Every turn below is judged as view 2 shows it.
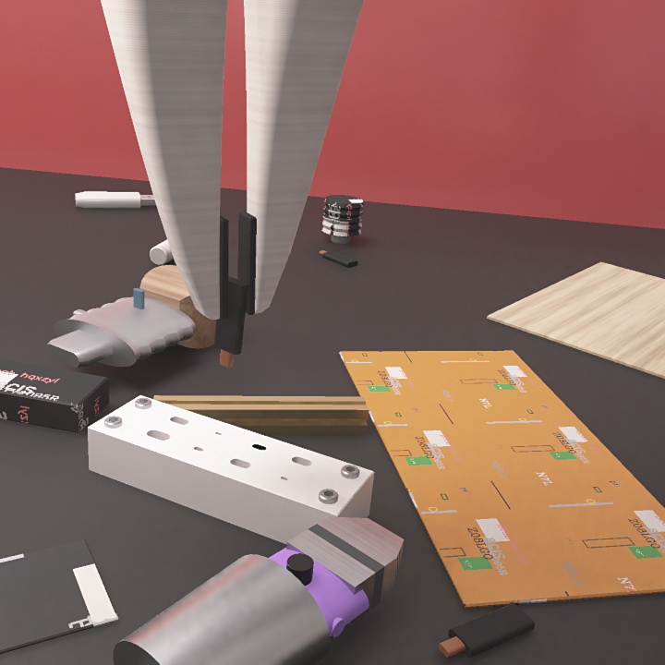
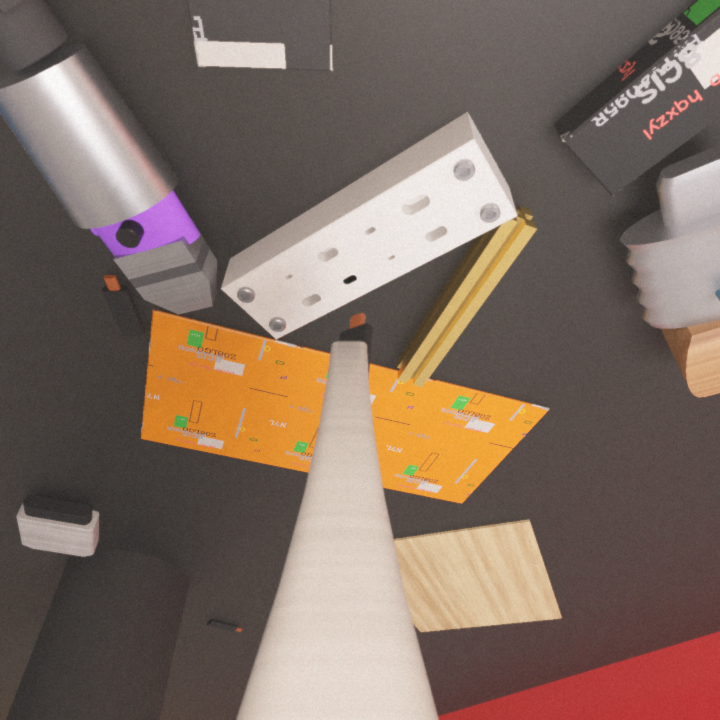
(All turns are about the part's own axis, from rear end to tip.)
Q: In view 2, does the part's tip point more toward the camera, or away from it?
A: away
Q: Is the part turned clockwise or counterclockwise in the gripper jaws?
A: counterclockwise
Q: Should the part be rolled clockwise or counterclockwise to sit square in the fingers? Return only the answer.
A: clockwise
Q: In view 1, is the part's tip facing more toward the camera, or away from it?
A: away
